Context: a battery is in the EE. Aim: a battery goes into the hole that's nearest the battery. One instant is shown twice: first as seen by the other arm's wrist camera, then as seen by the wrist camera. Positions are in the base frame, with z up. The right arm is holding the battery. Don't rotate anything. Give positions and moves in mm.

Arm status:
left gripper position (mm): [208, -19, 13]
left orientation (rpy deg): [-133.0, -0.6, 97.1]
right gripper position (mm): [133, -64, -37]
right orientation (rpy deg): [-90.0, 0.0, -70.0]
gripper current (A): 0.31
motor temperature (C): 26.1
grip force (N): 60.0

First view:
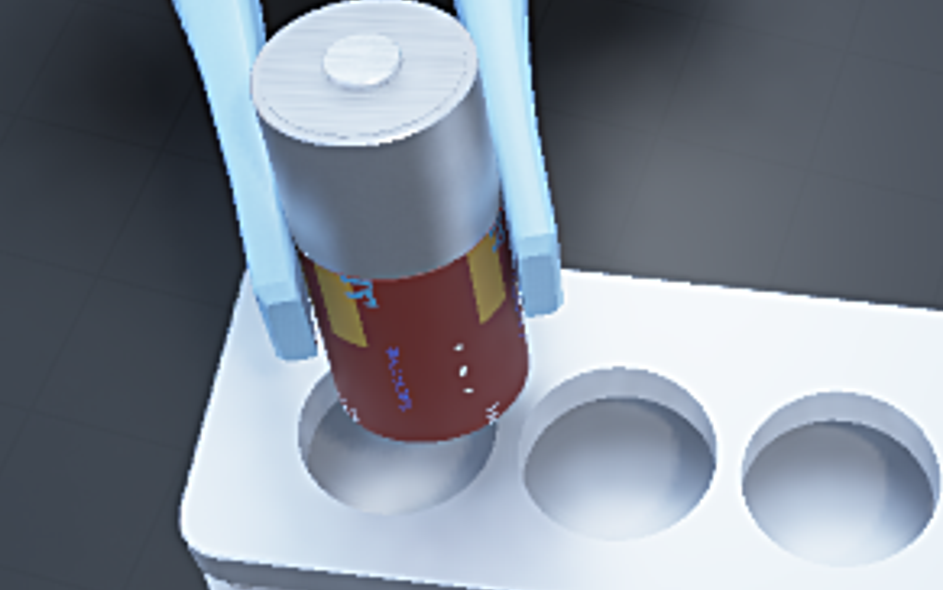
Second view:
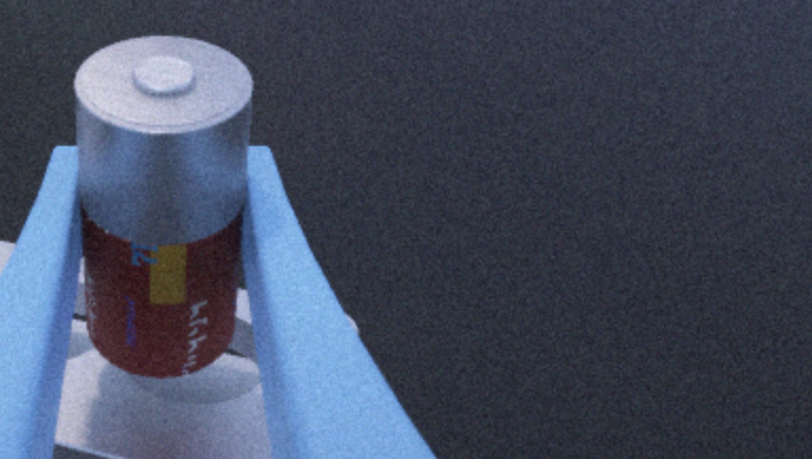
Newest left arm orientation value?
[-133.0, -0.6, 97.1]
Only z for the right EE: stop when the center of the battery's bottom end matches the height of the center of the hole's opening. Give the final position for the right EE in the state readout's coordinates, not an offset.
[133, -64, -46]
